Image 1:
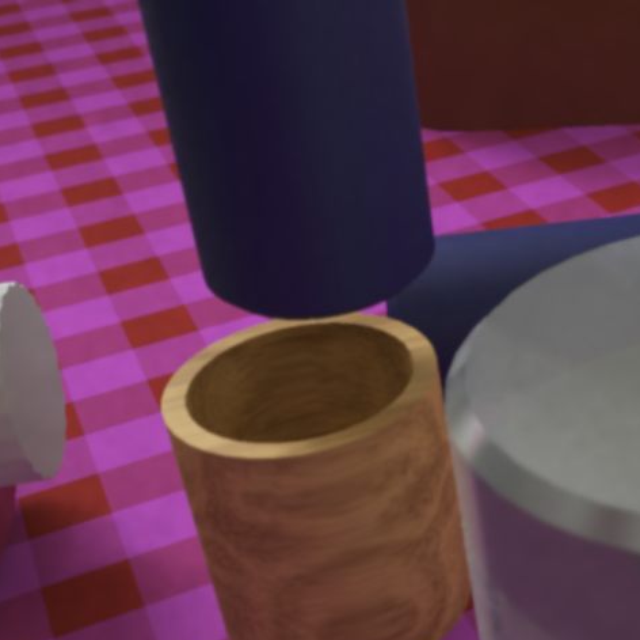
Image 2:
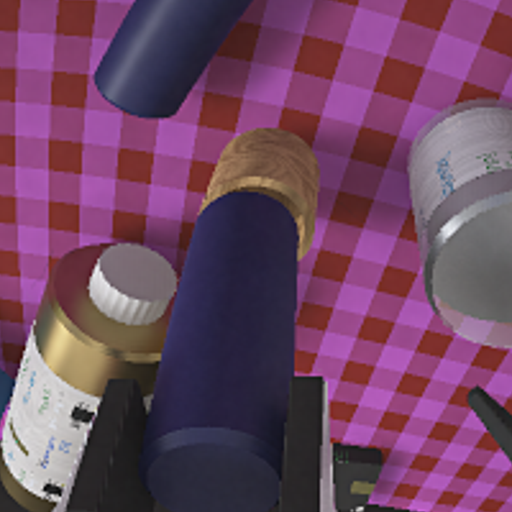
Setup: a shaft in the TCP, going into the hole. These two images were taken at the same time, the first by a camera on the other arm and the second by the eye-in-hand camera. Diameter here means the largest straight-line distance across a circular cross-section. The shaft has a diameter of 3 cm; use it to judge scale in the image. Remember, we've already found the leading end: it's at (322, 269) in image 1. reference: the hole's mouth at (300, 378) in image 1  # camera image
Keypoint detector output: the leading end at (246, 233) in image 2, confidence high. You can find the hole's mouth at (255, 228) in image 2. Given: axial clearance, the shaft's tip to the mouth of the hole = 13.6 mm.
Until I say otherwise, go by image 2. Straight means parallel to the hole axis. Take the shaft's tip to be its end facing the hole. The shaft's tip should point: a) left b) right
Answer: b
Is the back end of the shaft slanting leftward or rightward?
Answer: It slants rightward.
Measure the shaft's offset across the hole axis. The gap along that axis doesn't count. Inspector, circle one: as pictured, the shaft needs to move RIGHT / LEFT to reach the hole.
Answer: Right
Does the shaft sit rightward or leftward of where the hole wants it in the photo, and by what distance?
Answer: Leftward, 2 mm
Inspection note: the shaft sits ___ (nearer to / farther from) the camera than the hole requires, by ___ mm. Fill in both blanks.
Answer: Nearer to, 6 mm
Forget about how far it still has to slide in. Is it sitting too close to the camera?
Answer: Yes
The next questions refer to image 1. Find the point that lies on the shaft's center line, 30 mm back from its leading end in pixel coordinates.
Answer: (282, 47)
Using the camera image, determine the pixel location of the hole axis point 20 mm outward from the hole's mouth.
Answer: (270, 244)
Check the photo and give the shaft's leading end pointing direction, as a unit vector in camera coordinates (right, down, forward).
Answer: [0.03, 0.82, 0.57]
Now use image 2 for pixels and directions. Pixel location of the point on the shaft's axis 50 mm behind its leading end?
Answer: (229, 348)
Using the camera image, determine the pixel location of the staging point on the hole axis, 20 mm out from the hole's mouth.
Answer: (247, 264)
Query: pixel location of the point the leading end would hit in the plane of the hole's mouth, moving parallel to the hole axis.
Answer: (252, 209)
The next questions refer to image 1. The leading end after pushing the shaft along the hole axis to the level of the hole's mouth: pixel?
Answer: (340, 357)
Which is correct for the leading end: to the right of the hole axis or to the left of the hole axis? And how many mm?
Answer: Right, 6 mm
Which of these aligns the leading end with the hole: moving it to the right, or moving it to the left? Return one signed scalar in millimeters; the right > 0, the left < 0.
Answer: -6
